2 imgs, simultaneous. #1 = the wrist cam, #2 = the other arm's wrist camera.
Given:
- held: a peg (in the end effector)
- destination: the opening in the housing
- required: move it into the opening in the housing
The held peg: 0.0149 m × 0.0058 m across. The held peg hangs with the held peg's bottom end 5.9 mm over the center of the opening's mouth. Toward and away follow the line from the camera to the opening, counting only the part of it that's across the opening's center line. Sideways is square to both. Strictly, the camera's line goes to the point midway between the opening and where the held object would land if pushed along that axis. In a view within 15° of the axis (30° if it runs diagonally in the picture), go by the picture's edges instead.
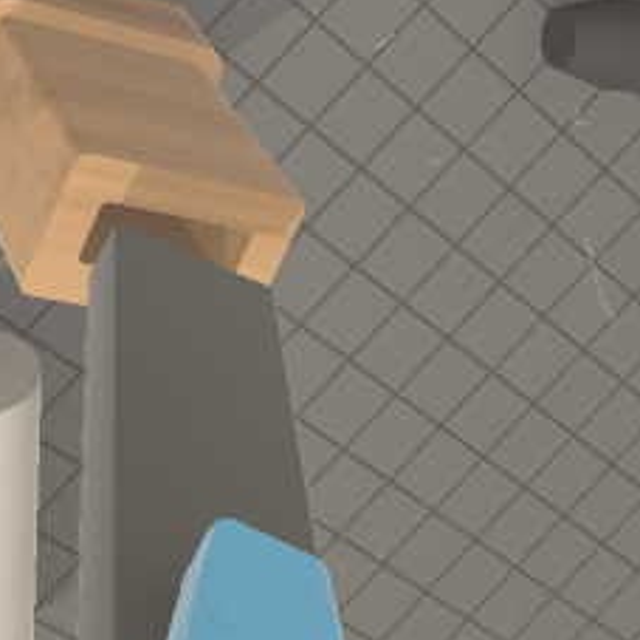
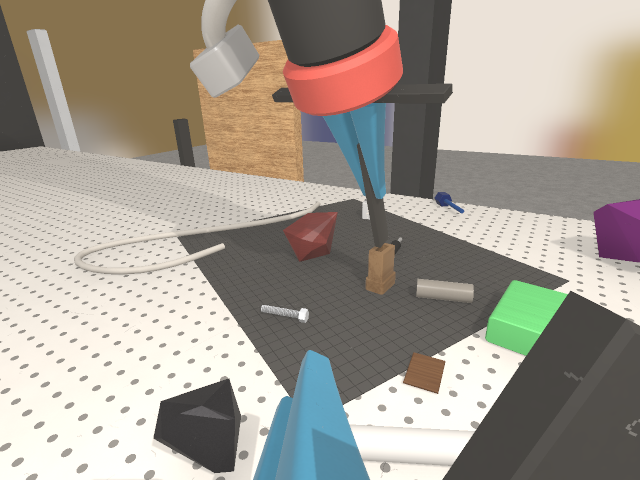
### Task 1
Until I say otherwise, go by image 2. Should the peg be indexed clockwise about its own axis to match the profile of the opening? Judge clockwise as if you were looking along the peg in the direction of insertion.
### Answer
no
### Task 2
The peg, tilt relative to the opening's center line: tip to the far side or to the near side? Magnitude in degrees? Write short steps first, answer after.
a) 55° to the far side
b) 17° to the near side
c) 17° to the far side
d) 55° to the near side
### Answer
If it were straight, the peg would be seen about 67° from end-on
It's seen about 50° from end-on
Its rear end leans 67 - 50 = 17° to the near side, so its tip points to the far side
Answer: c
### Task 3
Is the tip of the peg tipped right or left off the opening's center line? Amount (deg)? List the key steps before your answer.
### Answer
Tip at (381, 242)
50 mm back along its center line: (374, 193)
If it were straight, that would be at (384, 185)
The difference has a component of 9.8 px left
At about 1.28 px/mm, that's 9.8 / 1.28 = 7.7 mm
Its rear end leans asin(7.7 / 50) = 9° that way, so its tip points right
Answer: 9° right
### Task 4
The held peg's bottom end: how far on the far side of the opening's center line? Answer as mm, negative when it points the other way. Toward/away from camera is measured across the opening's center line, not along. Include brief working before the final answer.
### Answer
Image 2: tip at (381, 242), opening at (382, 248)
Image 1: tip at (181, 282), opening at (166, 246)
Let g be the gap along the axis, d the offset away from image 2's camera, and s the offset to the right in image 2
s ≈ -0.3 mm
In image 2 it looks 5.1 mm out along the axis: 0.91 g + 0.41 d = 5.1
In image 1 it looks -0.5 mm across the axis (right is positive): 0.92 d - 0.4 s = -0.5
Solving: g = 5.9 mm, d = -0.7 mm
Answer: -0.7
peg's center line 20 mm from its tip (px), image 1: (190, 405)
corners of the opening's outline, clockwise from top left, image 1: (103, 200), (254, 232), (227, 290), (75, 262)
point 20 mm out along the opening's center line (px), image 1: (248, 382)
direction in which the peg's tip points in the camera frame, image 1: [-0.09, -0.26, 0.96]
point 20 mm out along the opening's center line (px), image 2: (383, 226)
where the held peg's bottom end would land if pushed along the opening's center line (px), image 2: (381, 248)
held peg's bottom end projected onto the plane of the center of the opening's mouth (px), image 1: (159, 245)
